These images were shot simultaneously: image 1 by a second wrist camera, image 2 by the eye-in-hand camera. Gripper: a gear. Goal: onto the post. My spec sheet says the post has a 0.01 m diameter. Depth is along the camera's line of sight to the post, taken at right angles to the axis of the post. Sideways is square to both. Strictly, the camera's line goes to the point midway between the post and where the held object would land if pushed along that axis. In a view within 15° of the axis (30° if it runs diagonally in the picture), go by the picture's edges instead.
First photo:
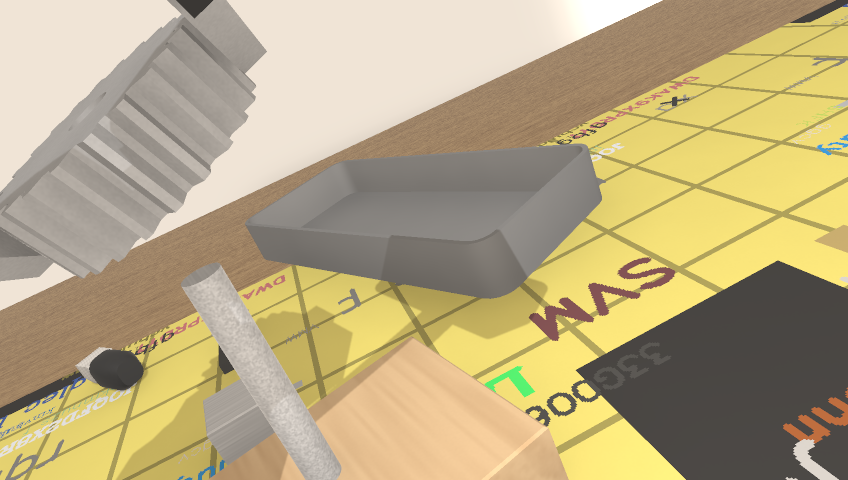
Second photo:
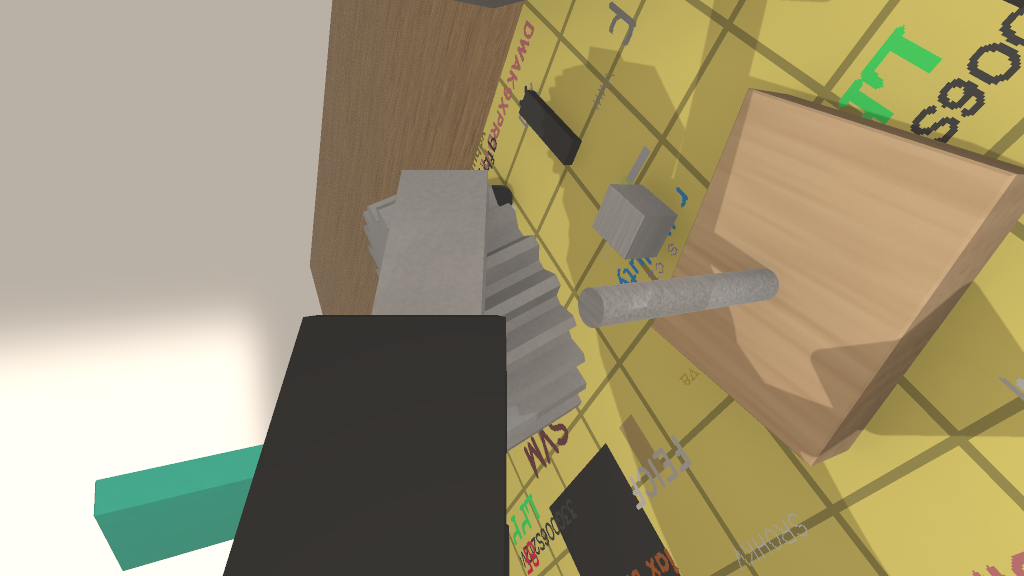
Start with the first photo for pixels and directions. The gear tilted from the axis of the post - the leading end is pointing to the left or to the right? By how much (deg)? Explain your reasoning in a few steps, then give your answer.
Leading end at (163, 171)
10 mm back along its center line: (125, 141)
If it were straight, that would be at (139, 131)
The difference has a component of 17.2 px to the left
At about 4.88 px/mm, that's 17.2 / 4.88 = 3.5 mm
Its rear end leans asin(3.5 / 10) = 20° that way, so its leading end points to the right
Answer: Right, 20°

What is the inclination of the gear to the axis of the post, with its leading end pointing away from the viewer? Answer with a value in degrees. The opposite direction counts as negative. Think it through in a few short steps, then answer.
If it were straight, the gear would be seen about 83° from end-on
It's seen about 77° from end-on
Its rear end leans 83 - 77 = 6° toward the viewer, so its leading end points away from the viewer
Answer: 6

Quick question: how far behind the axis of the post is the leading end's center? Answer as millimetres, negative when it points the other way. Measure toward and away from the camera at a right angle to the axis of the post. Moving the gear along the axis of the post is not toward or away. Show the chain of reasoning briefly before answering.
The first photo: leading end at (163, 171), post at (200, 274)
The second photo: leading end at (503, 295), post at (590, 307)
Let g be the gap along the axis, d the offset away from the first photo's camera, and s the offset to the right in the first photo
s ≈ 4.8 mm
In the first photo it looks 24.0 mm out along the axis: 0.96 g + 0.29 d = 24.0
In the second photo it looks -5.2 mm across the axis (down is positive): -0.65 d - 0.76 s = -5.2
Solving: g = 24.3 mm, d = 2.4 mm
Answer: 2.4

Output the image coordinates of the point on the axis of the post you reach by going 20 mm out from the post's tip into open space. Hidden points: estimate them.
(154, 200)

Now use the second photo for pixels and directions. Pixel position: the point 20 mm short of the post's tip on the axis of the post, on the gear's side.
(520, 317)

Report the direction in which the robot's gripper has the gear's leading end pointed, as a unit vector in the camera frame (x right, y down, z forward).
[0.83, -0.43, 0.35]

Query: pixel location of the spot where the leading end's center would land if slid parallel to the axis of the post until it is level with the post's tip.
(590, 286)

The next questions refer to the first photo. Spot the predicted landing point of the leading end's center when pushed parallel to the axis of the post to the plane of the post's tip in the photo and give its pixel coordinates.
(217, 261)

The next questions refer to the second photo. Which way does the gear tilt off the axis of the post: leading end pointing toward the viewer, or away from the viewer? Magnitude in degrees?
Toward, 9°

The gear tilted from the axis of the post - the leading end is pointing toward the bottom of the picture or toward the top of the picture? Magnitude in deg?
Up, 20°

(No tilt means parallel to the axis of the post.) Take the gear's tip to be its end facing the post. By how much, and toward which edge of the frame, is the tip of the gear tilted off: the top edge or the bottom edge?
20° toward the top edge
